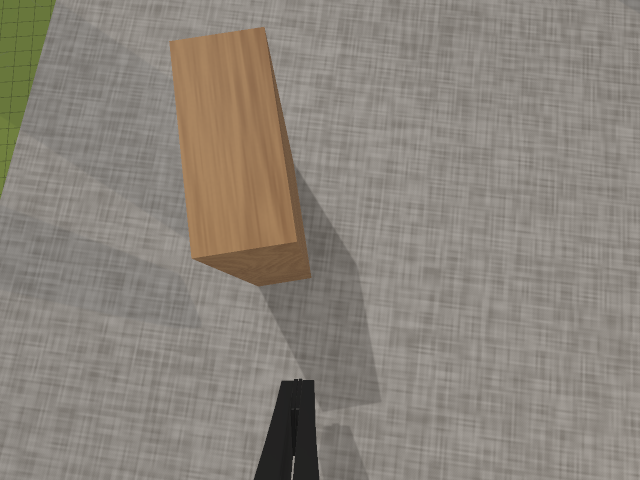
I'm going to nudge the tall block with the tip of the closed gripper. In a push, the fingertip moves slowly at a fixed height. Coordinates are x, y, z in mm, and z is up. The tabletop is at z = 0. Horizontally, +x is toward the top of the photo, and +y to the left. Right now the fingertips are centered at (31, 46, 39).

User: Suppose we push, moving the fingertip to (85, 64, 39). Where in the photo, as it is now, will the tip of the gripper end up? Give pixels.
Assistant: (252, 246)

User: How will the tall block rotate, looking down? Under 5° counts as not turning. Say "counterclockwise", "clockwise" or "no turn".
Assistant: clockwise
